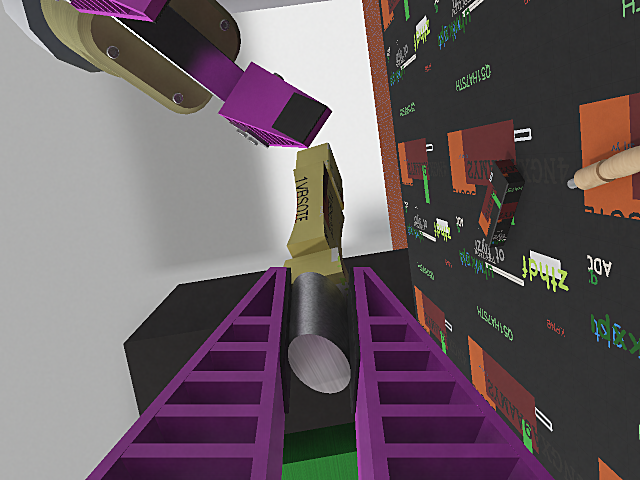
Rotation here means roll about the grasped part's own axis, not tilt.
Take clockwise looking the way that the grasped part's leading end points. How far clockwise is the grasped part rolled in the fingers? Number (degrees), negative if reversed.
-18

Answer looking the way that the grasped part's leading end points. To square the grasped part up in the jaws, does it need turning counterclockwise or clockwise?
Clockwise

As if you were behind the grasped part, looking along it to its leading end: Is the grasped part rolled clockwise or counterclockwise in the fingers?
Counterclockwise

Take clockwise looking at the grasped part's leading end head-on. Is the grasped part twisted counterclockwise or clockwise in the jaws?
Clockwise
